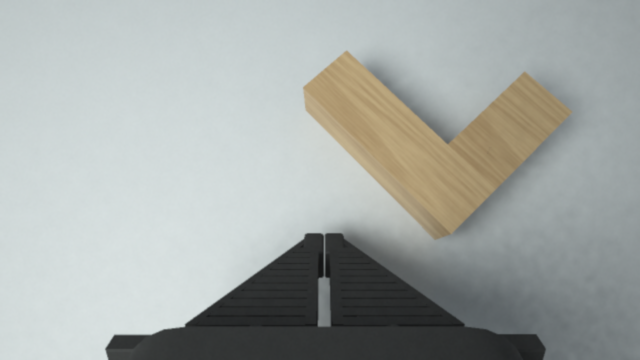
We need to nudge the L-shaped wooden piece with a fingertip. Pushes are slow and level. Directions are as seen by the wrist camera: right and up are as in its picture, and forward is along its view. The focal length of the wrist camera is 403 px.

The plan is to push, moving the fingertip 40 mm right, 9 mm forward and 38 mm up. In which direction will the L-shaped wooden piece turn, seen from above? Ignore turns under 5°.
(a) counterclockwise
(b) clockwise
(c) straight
c

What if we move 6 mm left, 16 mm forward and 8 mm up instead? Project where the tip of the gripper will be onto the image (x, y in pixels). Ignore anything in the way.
(309, 221)

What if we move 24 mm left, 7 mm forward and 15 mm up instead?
(267, 207)

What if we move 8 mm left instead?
(304, 245)

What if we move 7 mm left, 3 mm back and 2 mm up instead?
(307, 241)

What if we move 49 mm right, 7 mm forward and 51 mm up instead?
(439, 123)

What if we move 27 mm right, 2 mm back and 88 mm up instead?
(389, 29)
